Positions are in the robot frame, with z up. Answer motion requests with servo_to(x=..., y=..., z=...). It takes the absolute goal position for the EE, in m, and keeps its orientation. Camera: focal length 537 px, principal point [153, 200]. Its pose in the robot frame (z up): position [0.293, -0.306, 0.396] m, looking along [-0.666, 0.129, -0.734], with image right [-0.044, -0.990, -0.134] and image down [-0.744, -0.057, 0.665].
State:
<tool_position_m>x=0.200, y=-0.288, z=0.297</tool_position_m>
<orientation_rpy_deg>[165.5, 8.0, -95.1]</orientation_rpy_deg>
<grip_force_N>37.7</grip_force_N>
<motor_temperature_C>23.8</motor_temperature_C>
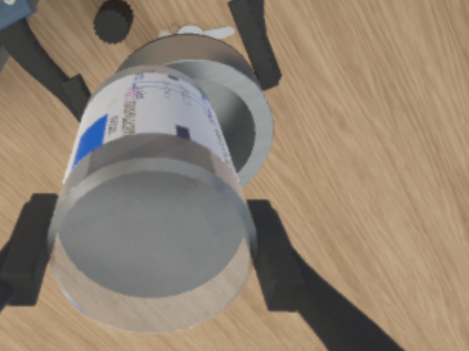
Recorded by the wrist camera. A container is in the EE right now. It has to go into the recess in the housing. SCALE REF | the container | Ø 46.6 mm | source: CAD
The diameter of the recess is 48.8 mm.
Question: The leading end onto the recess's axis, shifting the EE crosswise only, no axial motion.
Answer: servo_to(x=0.192, y=-0.302, z=0.295)
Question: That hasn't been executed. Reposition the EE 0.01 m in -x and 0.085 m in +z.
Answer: servo_to(x=0.190, y=-0.288, z=0.382)
